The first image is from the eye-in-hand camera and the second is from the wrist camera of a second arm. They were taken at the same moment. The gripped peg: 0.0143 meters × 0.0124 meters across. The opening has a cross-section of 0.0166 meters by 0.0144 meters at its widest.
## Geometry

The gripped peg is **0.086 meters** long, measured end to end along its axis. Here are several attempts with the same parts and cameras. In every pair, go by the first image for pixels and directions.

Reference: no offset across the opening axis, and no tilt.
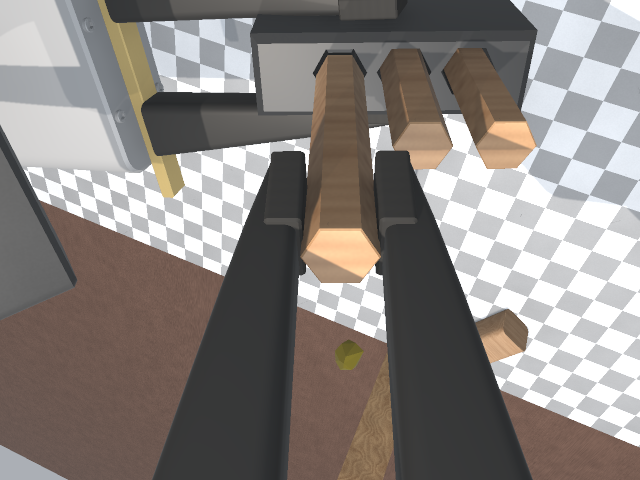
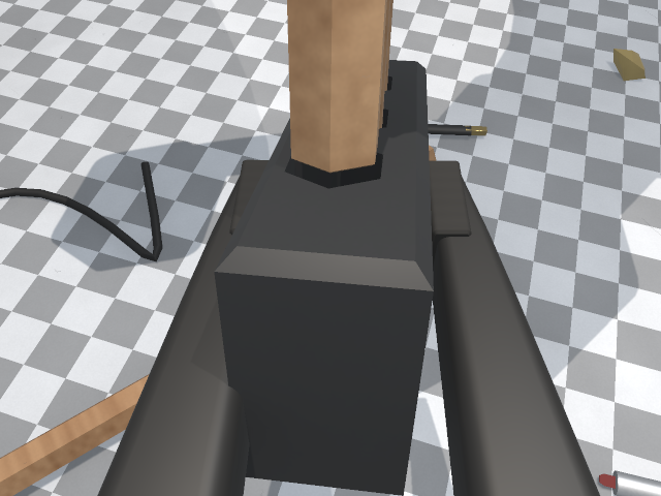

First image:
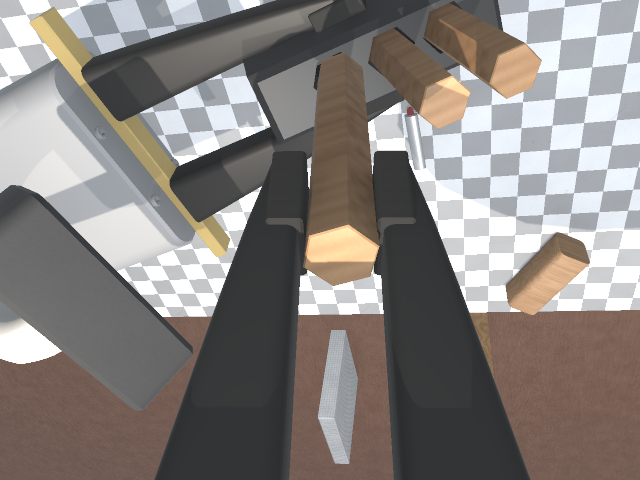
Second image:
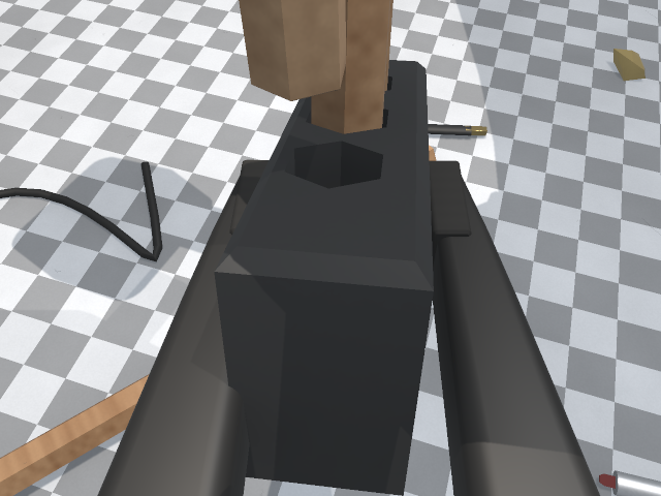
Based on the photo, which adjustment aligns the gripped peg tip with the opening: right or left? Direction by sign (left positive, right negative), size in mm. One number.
-2
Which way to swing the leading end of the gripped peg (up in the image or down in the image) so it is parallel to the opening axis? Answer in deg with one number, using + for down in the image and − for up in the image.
3.6
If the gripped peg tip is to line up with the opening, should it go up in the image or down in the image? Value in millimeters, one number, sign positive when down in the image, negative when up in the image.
5

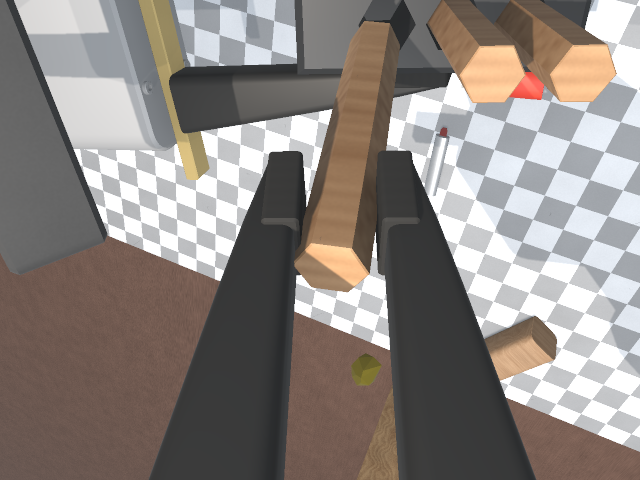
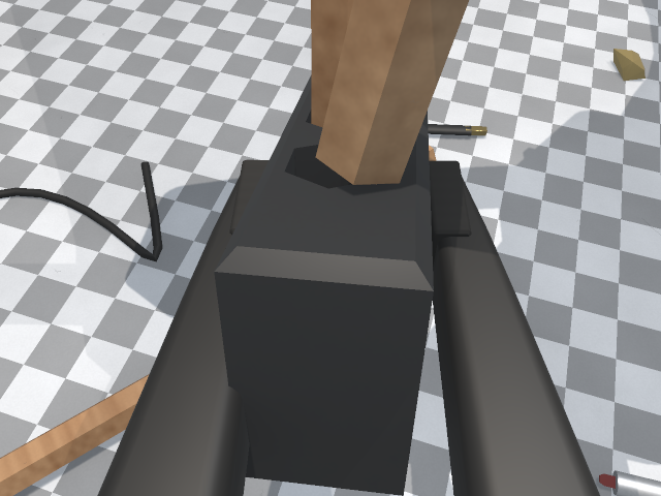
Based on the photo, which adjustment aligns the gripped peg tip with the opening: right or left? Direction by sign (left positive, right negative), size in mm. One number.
-3
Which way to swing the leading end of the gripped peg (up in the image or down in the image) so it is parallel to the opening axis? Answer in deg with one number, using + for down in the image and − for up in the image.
12.8
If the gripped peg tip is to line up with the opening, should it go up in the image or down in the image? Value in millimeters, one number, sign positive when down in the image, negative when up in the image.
-4

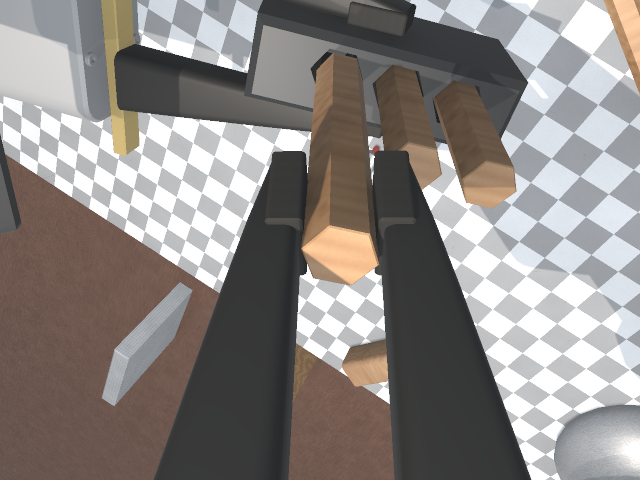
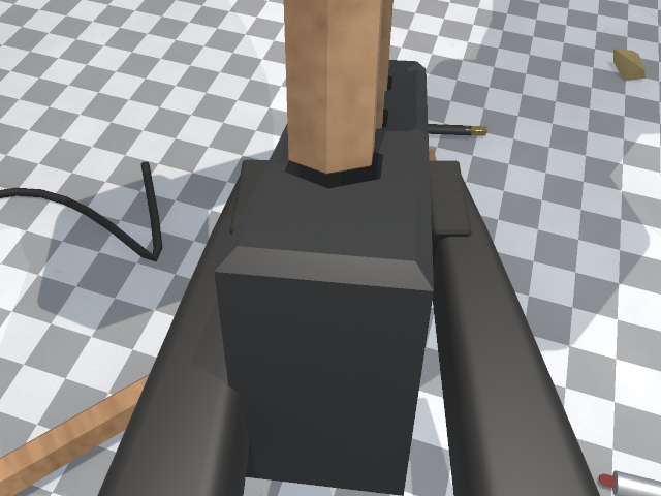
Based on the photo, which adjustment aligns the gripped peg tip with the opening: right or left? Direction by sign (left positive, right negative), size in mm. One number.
1
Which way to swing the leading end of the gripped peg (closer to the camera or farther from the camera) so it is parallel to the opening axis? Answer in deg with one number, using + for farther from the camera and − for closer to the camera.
-0.1
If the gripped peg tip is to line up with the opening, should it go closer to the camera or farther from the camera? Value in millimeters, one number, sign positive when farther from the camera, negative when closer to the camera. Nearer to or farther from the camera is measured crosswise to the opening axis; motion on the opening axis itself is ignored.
0
